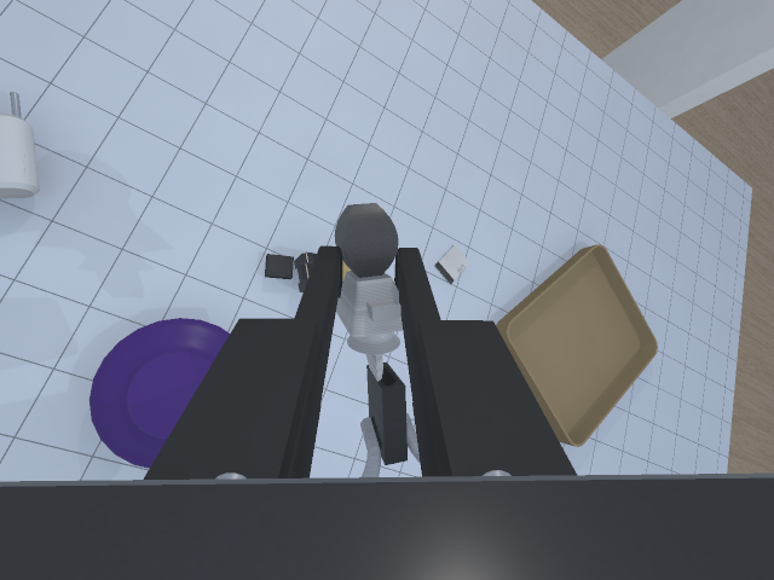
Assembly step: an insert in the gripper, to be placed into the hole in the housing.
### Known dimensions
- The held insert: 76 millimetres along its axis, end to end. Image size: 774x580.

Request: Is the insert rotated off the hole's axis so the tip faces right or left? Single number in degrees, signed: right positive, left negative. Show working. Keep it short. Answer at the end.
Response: Tip at (376, 373)
50 mm back along its center line: (366, 265)
If it were straight, that would be at (371, 265)
The difference has a component of 4.5 px left
At about 2.33 px/mm, that's 4.5 / 2.33 = 1.9 mm
Its tail end leans asin(1.9 / 50) = 2° that way, so its tip points right
Final answer: 2
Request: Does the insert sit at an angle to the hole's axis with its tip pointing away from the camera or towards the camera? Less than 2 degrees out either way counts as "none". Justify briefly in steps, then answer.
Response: If it were straight, the insert would be seen about 67° from end-on
It's seen about 66° from end-on
Its tail end leans 67 - 66 = 1° towards the camera, so its tip points away from the camera
Final answer: none
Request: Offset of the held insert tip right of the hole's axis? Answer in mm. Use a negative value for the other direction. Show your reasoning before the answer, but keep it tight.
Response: Tip at (376, 373), hole at (384, 374)
Gap along the axis ≈ 7.4 mm
Pushed straight in, it lands at (376, 389)
Its miss has a component of 8.7 px left
Scale that way ≈ 2.09 px/mm
Offset = 8.7 / 2.09 = 4.2 mm
Final answer: -4.2
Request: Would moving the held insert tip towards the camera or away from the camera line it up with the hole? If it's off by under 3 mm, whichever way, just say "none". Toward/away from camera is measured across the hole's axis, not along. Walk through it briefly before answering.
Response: Tip at (376, 373), hole at (384, 374)
Gap along the axis ≈ 7.4 mm
Pushed straight in, it lands at (376, 389)
Its miss has a component of 14.6 px towards the camera
Scale that way ≈ 0.88 px/mm
Offset = 14.6 / 0.88 = 16.6 mm
Final answer: away
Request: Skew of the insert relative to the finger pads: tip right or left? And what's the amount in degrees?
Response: right, 6 degrees
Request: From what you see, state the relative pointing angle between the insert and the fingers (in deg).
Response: 103 degrees
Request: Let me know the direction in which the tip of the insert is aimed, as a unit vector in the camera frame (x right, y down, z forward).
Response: [0.07, 0.98, 0.21]
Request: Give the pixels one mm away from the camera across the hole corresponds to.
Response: 0.8
